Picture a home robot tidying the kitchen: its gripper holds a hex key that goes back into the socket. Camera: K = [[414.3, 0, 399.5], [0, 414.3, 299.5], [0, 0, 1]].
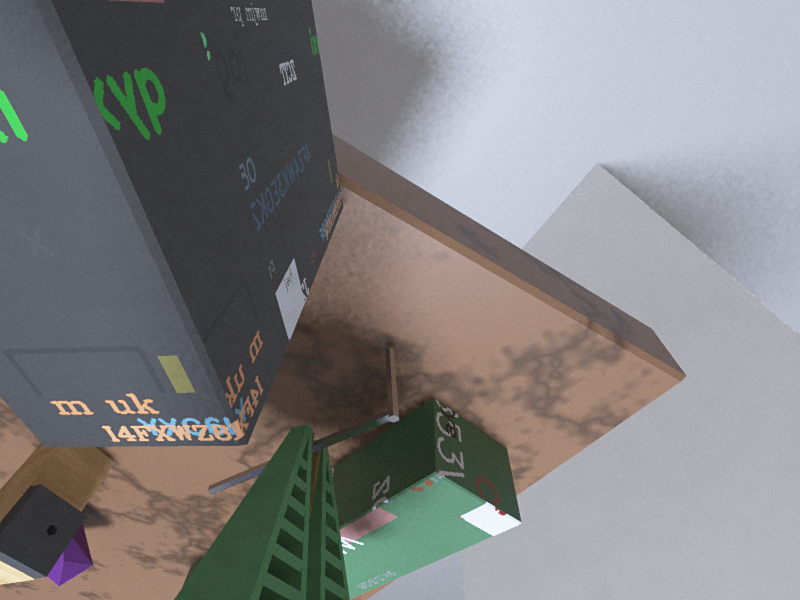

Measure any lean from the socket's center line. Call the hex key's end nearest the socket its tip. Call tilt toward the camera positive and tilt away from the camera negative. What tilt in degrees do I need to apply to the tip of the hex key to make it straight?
+6.8°
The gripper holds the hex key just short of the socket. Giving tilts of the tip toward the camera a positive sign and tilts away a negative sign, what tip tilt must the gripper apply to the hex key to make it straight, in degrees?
+6.8°
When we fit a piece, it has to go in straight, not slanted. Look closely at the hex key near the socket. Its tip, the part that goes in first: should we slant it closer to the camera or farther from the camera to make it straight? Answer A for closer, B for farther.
A
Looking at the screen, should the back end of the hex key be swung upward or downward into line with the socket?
downward
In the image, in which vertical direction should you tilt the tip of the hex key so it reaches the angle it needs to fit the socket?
Up
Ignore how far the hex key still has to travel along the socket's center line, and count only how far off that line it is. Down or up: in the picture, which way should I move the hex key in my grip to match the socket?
down
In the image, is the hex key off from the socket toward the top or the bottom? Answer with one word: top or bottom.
top
